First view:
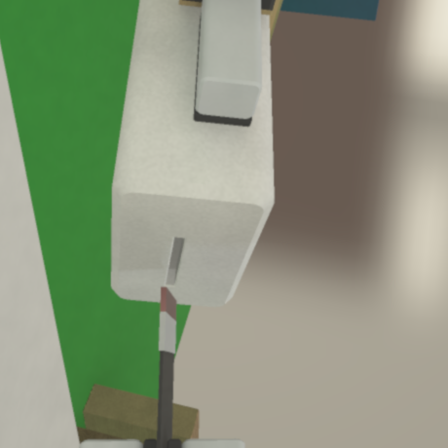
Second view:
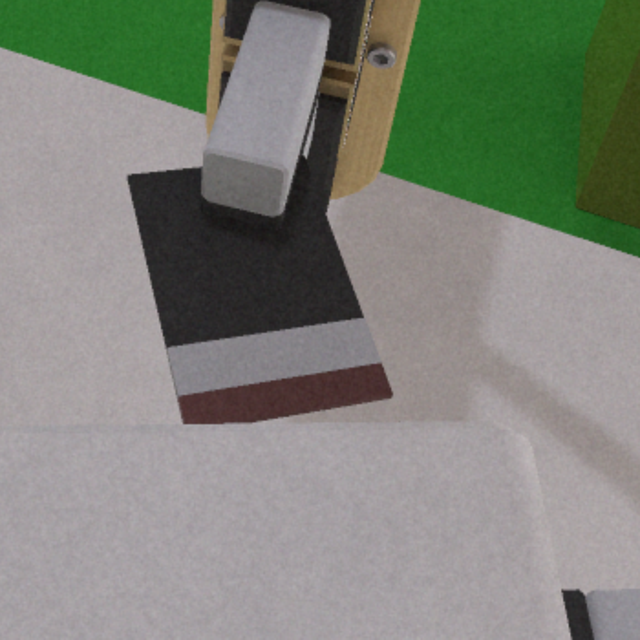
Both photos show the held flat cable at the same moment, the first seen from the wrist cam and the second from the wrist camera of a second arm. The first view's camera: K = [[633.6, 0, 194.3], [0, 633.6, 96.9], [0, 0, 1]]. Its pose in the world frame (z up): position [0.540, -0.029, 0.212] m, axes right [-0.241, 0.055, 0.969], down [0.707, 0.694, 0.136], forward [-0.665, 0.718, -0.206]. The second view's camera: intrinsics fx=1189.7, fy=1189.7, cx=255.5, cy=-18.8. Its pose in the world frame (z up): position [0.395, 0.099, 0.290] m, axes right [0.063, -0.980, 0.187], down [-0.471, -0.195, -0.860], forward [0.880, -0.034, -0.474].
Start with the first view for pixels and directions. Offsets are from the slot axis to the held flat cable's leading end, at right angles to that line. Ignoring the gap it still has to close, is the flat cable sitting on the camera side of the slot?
Yes
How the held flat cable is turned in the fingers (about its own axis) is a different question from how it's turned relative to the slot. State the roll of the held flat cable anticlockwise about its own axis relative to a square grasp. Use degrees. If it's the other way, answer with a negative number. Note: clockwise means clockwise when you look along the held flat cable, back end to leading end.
+5
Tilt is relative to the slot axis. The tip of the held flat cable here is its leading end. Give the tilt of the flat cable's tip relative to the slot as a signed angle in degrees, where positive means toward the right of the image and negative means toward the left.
-3°
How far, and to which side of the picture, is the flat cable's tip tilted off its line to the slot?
3° to the left
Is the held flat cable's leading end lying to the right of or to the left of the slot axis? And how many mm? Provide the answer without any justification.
Left, 0.5 mm
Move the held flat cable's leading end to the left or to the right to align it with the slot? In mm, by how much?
Right, 0.5 mm
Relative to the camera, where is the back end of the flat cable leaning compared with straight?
Away from the camera
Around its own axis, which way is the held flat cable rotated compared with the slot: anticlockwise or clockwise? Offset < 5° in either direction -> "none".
Anticlockwise
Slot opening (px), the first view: (174, 264)
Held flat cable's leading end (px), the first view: (169, 294)
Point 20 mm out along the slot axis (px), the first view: (166, 366)
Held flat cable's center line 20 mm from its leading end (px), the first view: (165, 414)
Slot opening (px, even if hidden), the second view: (216, 492)
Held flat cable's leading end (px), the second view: (291, 413)
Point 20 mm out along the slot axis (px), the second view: (218, 325)
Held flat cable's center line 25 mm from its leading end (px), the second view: (236, 229)
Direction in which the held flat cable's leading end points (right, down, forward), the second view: [0.25, 0.66, -0.70]
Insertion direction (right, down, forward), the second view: [0.01, 0.64, -0.77]
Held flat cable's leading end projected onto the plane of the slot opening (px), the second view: (295, 496)
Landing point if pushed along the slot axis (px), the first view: (173, 247)
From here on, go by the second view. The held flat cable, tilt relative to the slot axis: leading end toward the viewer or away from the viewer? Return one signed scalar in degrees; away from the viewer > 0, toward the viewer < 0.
+4
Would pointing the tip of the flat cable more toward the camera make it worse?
No
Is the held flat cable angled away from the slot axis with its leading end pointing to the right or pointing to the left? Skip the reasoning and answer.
Right
